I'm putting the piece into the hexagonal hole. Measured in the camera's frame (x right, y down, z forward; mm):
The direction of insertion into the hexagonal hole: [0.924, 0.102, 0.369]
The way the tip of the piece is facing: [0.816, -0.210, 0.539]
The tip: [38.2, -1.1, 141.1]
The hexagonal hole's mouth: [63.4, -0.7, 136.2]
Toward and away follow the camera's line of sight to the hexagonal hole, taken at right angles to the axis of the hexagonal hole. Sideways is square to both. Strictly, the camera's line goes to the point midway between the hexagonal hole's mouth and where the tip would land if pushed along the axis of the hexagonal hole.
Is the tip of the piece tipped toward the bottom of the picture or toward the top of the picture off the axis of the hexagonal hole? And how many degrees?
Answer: up, 16.6°
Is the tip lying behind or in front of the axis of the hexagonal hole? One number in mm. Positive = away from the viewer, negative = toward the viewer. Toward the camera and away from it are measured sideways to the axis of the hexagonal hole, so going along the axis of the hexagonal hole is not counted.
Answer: 13.6
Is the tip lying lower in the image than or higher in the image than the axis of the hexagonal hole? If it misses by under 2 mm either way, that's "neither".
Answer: lower
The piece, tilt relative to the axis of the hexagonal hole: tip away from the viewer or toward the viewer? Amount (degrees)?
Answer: away, 13.7°
